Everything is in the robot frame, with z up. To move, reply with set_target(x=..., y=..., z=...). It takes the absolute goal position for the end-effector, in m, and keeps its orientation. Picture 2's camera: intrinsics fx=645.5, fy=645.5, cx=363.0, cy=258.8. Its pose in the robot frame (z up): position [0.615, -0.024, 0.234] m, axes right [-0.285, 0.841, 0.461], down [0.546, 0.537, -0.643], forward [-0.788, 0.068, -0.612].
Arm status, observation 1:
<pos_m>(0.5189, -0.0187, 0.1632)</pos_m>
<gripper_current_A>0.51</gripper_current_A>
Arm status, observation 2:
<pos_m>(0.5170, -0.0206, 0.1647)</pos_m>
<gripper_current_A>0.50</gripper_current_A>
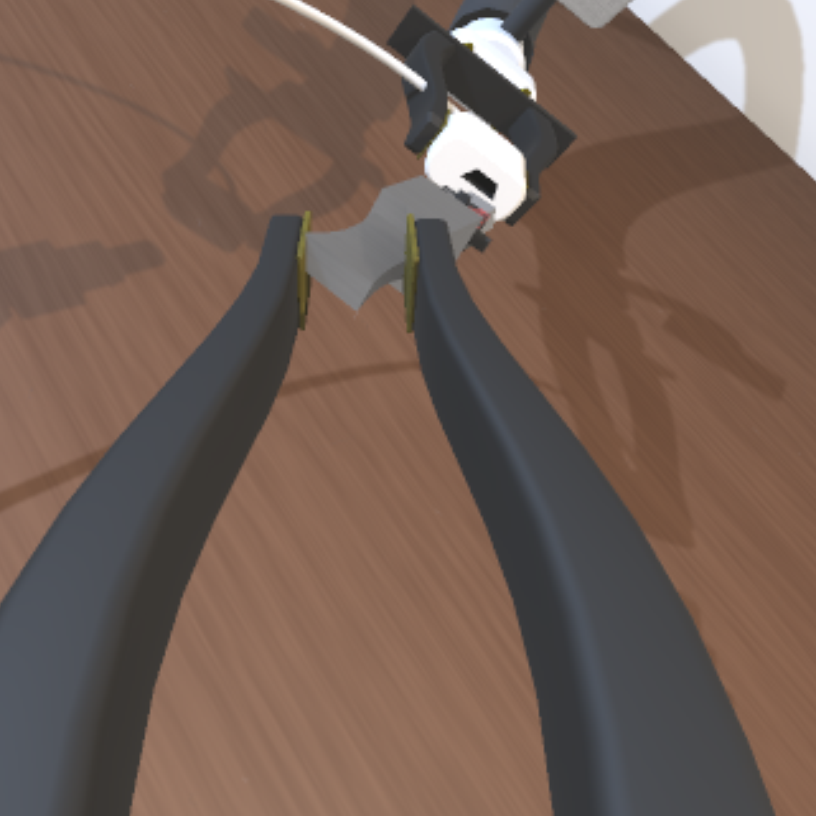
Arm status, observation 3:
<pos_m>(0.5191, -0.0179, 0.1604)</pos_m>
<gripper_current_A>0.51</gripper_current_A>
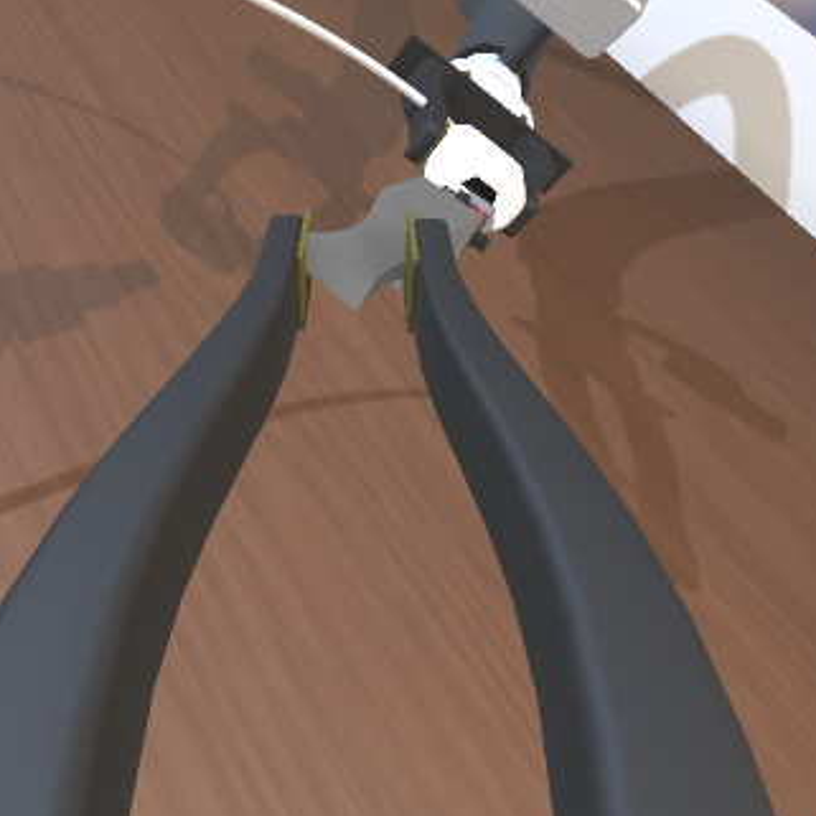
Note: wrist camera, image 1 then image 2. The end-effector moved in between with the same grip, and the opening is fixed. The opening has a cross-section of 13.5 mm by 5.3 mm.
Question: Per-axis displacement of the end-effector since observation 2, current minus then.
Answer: (0.0021, 0.0027, -0.0043)

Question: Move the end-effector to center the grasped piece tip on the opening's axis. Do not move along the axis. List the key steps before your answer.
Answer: Now at (0.5191, -0.0179, 0.1604)
Move by (0.0007, 0.0018, -0.0037)
x: 0.5191 + 0.0007 = 0.5198
y: -0.0179 + 0.0018 = -0.0161
z: 0.1604 - 0.0037 = 0.1567
=> set_target(x=0.5198, y=-0.0161, z=0.1567)

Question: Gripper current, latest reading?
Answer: 0.51 A
